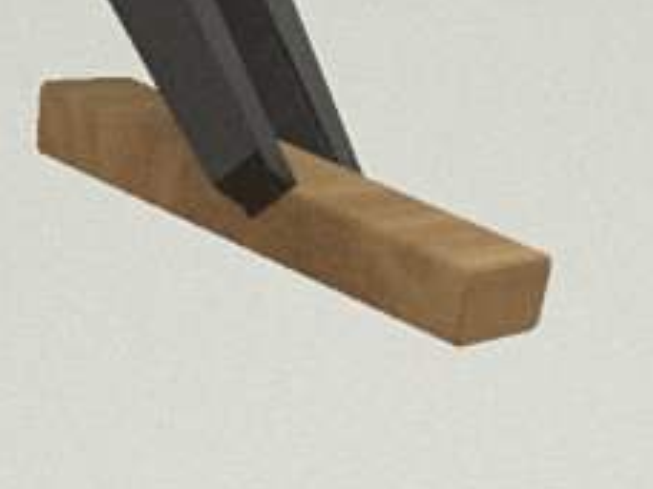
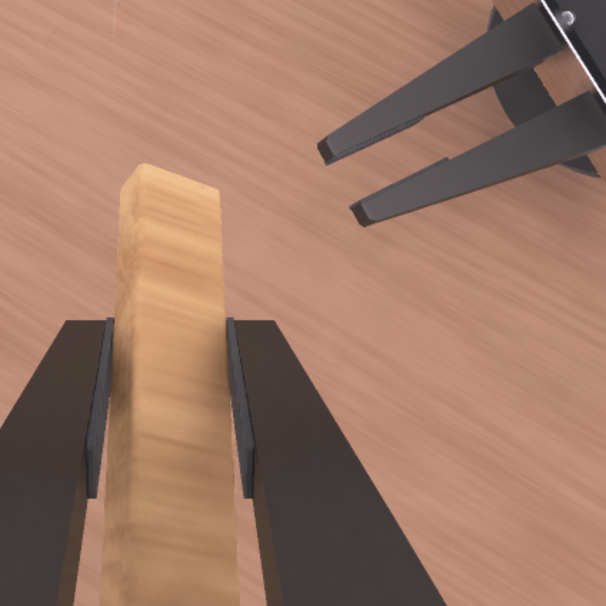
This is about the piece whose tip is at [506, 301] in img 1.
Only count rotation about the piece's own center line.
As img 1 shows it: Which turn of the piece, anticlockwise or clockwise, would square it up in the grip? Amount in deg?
clockwise, 28.8°
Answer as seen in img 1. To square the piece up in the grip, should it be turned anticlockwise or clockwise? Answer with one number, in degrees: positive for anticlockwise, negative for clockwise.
-28.8
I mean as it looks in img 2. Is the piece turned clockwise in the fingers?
yes
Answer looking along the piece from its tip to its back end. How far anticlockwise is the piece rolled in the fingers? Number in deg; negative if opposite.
+28.8
